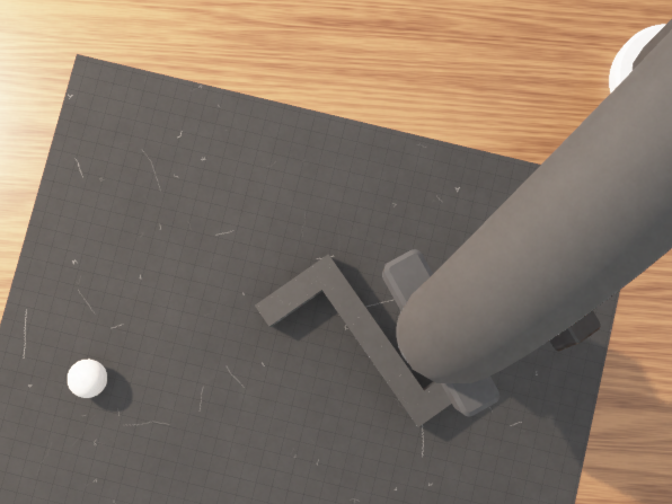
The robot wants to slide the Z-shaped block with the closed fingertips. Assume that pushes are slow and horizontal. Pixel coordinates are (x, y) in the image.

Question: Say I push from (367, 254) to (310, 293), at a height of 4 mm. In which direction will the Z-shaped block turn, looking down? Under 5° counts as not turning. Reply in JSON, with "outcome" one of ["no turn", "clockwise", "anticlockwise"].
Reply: {"outcome": "anticlockwise"}

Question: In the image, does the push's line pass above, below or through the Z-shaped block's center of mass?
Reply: Above it

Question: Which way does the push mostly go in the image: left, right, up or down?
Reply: left
